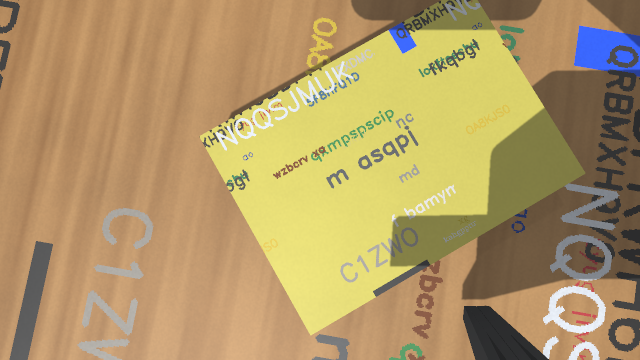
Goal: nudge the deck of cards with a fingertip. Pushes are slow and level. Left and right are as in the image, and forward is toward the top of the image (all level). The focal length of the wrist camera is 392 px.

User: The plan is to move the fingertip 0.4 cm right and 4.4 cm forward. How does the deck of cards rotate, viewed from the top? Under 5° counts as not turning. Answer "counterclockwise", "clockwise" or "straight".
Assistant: counterclockwise

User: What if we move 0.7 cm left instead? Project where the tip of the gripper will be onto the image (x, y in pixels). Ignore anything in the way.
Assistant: [451, 310]
